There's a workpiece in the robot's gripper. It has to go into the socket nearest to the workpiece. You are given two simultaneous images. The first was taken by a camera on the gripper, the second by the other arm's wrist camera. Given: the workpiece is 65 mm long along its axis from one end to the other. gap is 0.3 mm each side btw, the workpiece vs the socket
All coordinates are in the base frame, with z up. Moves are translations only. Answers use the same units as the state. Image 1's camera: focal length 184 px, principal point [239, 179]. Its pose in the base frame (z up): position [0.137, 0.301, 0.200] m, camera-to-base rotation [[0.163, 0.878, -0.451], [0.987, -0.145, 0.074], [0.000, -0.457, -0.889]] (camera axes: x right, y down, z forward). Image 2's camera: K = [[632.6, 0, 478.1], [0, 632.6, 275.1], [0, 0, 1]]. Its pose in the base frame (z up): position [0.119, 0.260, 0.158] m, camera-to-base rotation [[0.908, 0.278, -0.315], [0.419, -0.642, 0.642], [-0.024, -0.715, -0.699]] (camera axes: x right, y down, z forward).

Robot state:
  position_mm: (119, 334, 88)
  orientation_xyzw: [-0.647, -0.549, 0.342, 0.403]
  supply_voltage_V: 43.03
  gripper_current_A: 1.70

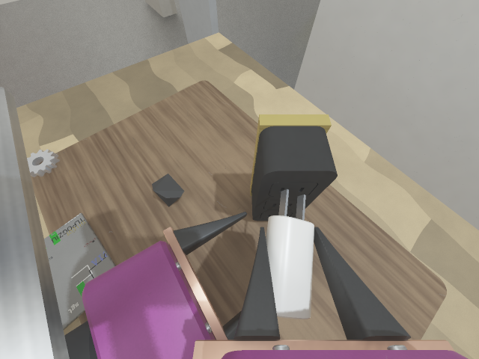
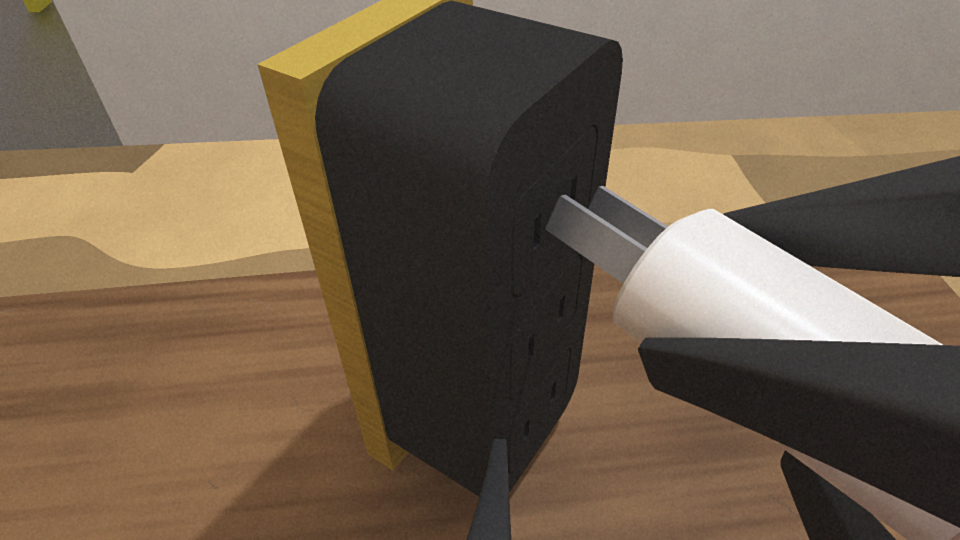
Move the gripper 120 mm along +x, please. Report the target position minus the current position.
(120, 0, 0)
